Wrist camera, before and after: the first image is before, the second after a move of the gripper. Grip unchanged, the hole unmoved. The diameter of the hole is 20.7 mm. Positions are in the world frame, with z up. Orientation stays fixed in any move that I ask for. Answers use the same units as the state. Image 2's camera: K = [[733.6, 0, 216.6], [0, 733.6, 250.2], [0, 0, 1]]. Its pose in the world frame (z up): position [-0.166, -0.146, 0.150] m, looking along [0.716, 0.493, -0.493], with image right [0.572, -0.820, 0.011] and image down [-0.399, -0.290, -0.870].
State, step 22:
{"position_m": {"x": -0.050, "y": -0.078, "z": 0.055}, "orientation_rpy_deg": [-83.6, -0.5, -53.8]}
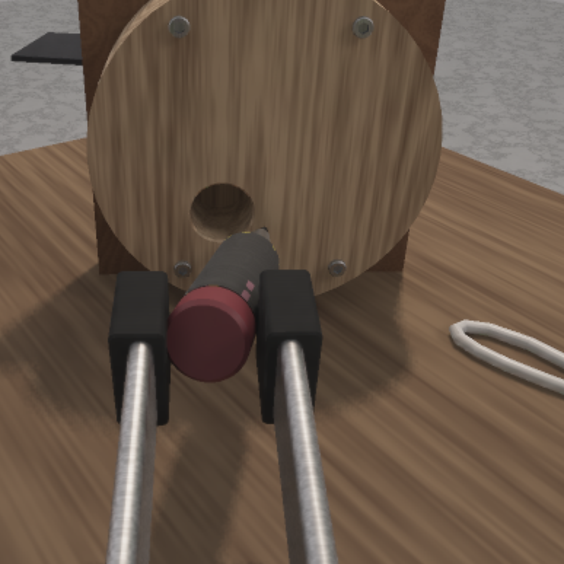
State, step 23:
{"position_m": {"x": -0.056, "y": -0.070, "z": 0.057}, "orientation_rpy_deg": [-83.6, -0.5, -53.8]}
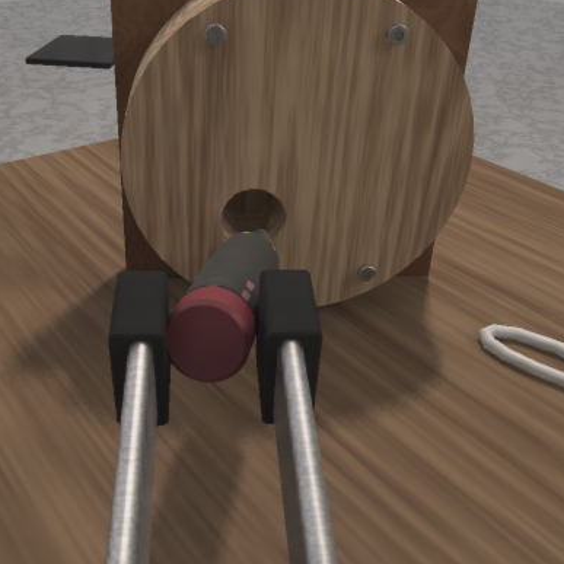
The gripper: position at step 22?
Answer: {"x": -0.050, "y": -0.078, "z": 0.055}

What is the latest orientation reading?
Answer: [-83.6, -0.5, -53.8]

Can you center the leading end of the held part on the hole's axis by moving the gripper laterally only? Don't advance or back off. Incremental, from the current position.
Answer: {"x": -0.002, "y": 0.003, "z": 0.004}
